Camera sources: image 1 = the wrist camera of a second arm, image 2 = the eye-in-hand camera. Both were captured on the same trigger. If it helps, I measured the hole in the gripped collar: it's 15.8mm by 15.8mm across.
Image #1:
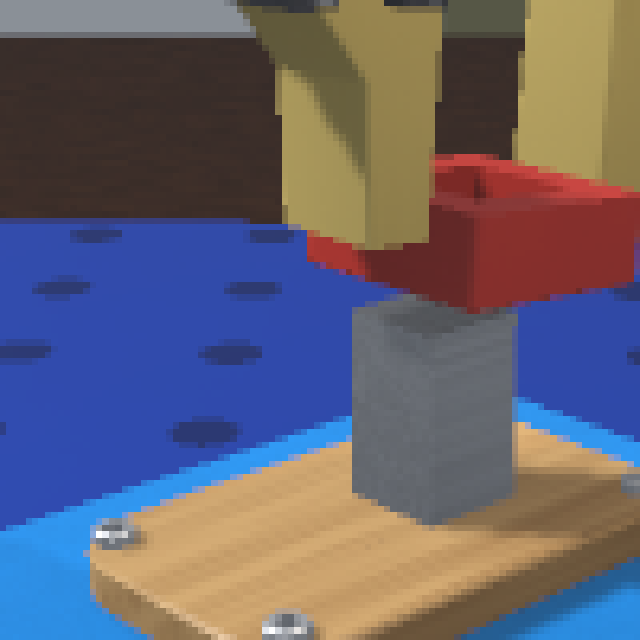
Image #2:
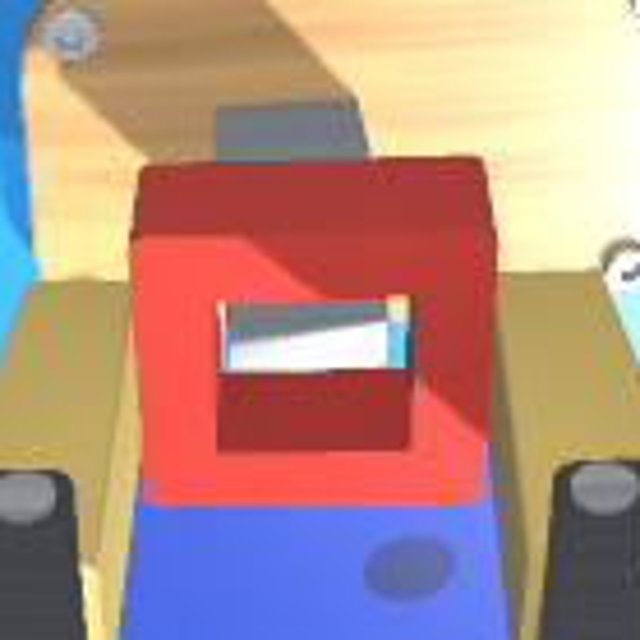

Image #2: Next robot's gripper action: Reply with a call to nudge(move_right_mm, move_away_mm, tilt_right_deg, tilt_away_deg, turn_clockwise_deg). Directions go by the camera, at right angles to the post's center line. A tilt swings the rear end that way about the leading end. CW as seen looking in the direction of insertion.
nudge(-0.5, 5.8, 5, 1, 1)
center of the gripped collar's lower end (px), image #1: (470,272)
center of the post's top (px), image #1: (433,310)
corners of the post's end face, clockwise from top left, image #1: (351,309), (436,285), (517,311), (431,337)
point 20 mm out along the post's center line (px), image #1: (434,148)
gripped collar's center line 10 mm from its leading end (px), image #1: (476,188)
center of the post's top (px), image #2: (309,308)
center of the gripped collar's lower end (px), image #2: (313,297)
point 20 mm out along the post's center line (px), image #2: (332,458)
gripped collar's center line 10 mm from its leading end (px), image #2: (313,372)
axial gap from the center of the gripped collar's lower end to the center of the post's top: 6 mm
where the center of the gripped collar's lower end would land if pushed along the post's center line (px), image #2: (306,255)
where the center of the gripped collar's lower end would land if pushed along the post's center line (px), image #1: (469,321)

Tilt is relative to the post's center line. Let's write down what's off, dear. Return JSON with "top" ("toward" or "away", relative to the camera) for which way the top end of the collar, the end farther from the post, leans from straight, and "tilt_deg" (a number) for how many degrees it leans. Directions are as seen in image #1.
{"top": "away", "tilt_deg": 4}

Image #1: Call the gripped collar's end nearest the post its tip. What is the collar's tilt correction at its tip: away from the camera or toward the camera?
The tip needs 4° away from the camera.
